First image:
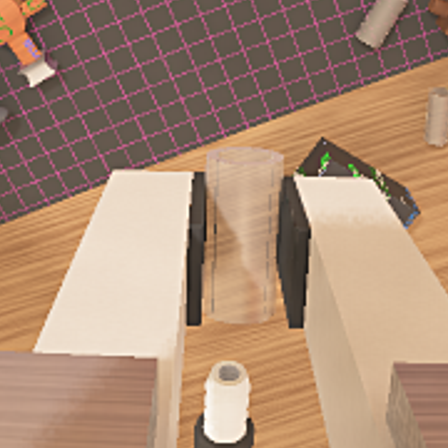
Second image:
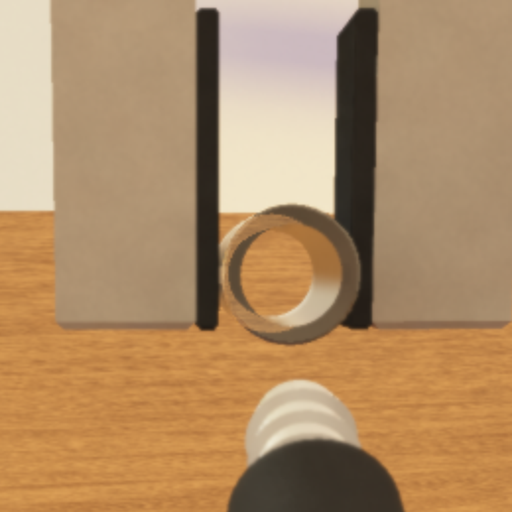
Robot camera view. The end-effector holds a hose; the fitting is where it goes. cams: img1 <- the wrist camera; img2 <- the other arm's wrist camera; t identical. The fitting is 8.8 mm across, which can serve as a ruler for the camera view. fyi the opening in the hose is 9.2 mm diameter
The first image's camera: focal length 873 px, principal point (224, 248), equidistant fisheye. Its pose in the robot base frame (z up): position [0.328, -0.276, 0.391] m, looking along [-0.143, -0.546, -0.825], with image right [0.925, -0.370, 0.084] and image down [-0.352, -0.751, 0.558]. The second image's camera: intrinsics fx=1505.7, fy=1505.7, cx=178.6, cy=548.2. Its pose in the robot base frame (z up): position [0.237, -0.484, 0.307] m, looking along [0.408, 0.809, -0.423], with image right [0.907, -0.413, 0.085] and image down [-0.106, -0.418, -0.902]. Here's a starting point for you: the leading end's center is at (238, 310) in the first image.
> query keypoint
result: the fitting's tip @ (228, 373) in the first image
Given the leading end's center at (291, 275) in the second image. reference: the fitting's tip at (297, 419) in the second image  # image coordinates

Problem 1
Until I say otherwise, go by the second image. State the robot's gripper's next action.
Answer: Swing the hose's back end 4° right and 18° toward the camera, pivoting on its leading end. Shift the hose 1.6 mm left and 4.6 mm away from the camera. Then guide it straight on.
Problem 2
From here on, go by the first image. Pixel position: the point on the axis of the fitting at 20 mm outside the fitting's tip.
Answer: (234, 295)
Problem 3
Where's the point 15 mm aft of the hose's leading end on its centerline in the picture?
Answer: (242, 227)
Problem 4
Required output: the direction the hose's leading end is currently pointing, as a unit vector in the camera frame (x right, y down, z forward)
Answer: [-0.04, 0.94, 0.33]
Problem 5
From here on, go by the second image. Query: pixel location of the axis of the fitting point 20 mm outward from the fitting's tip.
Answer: (283, 329)
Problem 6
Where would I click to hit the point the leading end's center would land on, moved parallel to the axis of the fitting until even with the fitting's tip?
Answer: (308, 363)
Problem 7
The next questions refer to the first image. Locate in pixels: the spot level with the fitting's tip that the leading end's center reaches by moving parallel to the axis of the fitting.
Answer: (232, 391)
